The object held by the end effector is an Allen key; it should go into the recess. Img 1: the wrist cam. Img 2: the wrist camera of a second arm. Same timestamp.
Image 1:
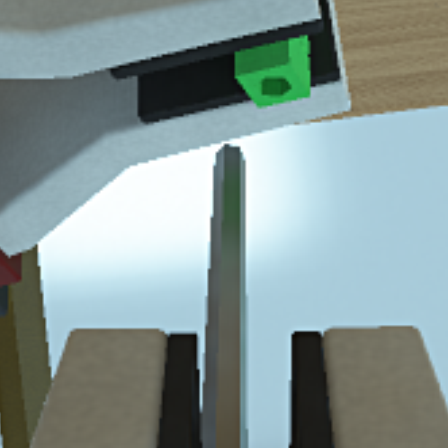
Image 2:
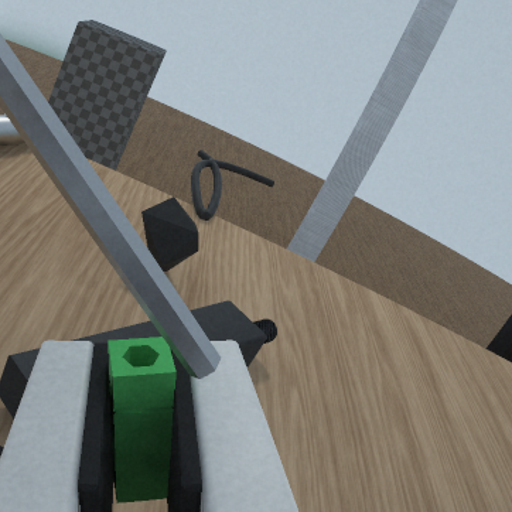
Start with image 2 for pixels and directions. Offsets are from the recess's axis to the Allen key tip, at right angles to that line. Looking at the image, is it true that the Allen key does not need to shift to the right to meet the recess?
Yes
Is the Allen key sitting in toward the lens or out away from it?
in
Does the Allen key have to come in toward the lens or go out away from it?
out
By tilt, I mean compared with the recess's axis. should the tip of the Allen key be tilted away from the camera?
yes
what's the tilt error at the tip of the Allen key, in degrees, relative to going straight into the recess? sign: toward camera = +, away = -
+7°
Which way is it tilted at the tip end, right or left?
right
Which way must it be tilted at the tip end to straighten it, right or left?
left
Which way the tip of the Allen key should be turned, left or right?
It should be turned to the left.
